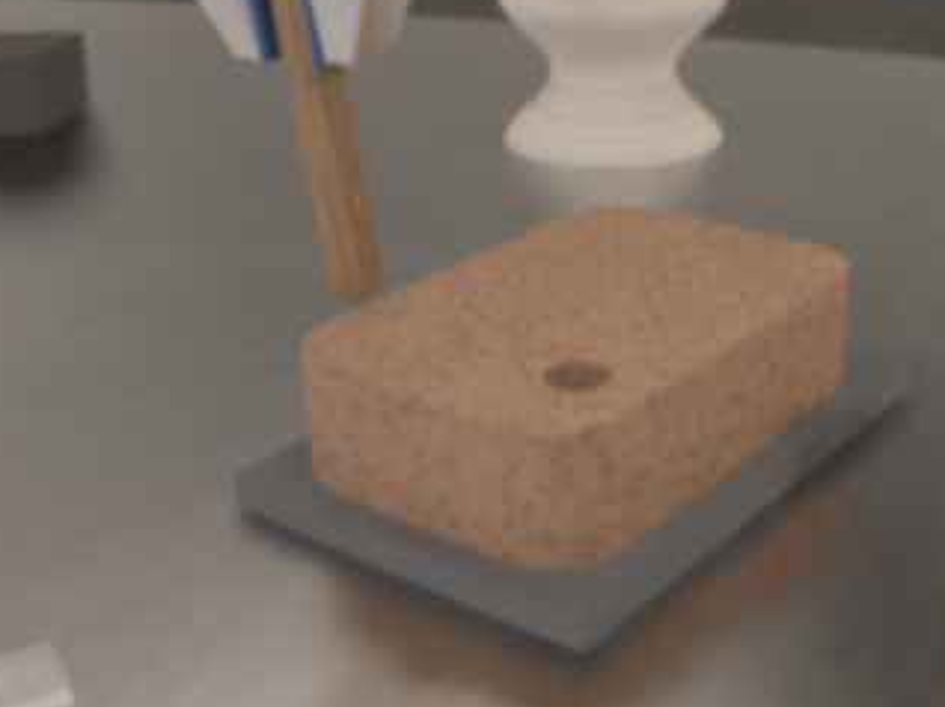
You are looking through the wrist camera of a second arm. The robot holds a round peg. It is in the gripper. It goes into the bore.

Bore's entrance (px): (577, 376)
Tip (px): (360, 298)
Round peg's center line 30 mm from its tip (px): (312, 54)
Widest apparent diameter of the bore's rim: 71 px
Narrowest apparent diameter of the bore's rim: 30 px
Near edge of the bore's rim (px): (580, 391)
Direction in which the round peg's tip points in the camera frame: [0.05, 0.89, 0.45]
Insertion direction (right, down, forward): [-0.04, 0.93, 0.36]
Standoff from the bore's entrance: 1 mm
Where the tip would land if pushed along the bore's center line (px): (361, 305)
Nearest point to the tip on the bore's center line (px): (576, 368)
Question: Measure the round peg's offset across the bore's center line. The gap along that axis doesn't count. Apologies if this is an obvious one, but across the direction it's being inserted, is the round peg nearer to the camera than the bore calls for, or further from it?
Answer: further
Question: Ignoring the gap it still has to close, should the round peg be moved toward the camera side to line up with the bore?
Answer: Yes
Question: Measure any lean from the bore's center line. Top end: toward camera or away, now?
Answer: toward
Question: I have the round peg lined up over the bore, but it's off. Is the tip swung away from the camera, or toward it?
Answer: Away from the camera.
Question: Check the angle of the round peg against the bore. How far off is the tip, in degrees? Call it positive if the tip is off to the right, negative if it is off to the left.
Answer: +7°
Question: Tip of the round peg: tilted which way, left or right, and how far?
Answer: 7° to the right
